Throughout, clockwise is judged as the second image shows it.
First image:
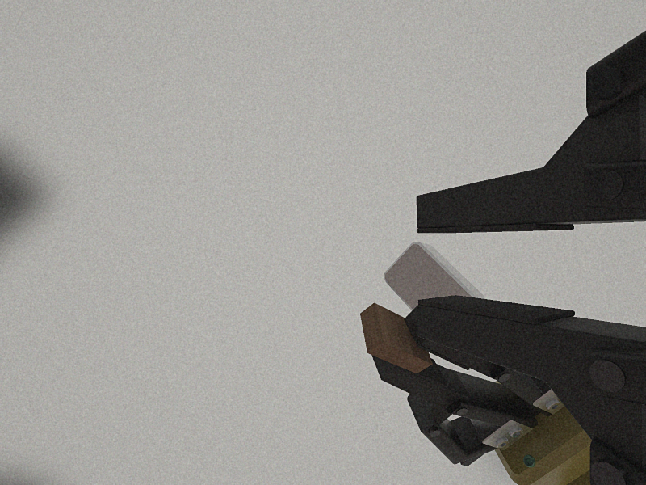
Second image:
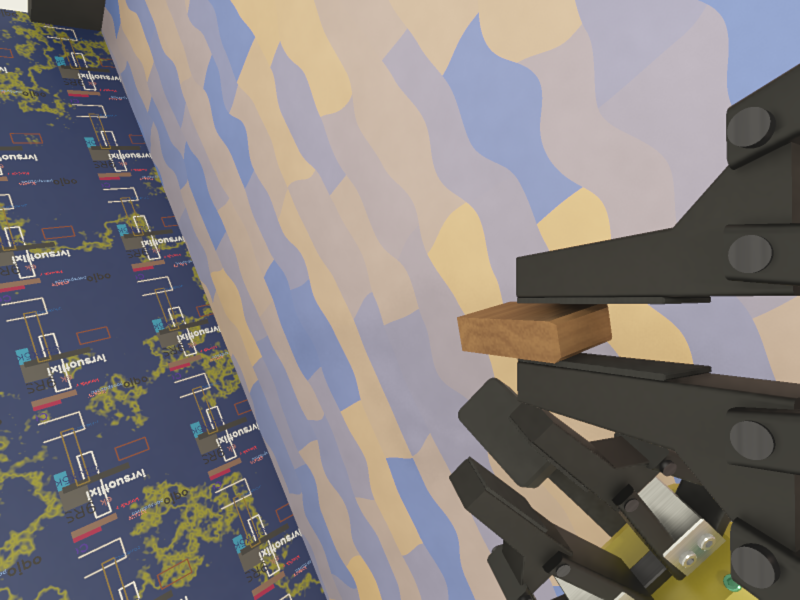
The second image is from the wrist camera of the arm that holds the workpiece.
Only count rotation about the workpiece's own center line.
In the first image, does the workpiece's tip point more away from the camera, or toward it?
Toward

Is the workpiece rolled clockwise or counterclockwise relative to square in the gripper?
Counterclockwise

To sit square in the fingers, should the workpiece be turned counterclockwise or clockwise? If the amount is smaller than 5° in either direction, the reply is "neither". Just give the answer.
Clockwise
